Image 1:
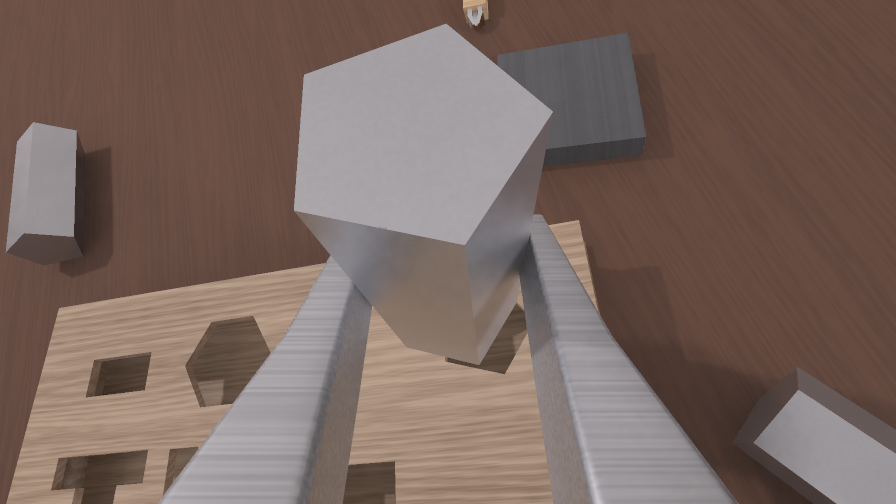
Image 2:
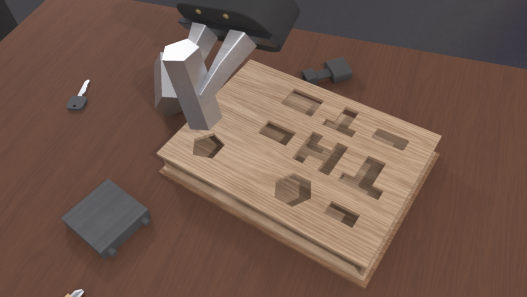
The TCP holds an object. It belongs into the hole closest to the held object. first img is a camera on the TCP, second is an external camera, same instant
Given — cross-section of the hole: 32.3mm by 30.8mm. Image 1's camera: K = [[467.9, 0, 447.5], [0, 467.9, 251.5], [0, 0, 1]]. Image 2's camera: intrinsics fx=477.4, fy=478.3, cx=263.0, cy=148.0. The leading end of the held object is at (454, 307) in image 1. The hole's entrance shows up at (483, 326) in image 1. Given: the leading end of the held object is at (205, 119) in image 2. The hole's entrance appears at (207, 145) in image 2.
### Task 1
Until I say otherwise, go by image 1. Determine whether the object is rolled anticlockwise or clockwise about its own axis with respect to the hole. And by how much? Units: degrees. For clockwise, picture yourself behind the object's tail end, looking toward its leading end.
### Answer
1 degree clockwise
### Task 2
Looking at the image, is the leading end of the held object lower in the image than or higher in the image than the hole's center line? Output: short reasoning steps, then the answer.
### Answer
Leading end at (454, 307), hole at (483, 326)
Gap along the axis ≈ 35.1 mm
Pushed straight in, it lands at (478, 335)
Its miss has a component of 8.7 px toward the bottom of the picture
Scale that way ≈ 2.98 px/mm
Offset = 8.7 / 2.98 = 2.9 mm
Answer: lower
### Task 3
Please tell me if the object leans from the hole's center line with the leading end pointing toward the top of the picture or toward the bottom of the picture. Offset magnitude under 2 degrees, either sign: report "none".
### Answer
none
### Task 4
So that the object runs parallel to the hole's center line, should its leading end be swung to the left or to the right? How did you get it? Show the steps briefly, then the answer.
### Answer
Leading end at (454, 307)
50 mm back along its center line: (434, 223)
If it were straight, that would be at (388, 227)
The difference has a component of 45.6 px to the right
At about 5.76 px/mm, that's 45.6 / 5.76 = 7.9 mm
Its tail end leans asin(7.9 / 50) = 9° that way, so its leading end points to the left
Answer: right
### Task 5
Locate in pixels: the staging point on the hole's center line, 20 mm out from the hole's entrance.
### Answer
(471, 310)
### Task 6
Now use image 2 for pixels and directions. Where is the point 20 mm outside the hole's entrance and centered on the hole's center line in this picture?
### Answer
(204, 132)
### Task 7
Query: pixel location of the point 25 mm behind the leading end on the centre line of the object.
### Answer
(197, 98)
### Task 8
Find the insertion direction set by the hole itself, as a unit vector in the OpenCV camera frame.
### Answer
[0.06, 0.63, 0.77]
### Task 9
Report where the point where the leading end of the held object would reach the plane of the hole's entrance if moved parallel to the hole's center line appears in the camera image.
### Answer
(210, 144)
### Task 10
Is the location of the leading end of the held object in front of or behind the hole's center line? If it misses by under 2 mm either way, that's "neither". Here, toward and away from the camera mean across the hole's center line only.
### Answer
neither
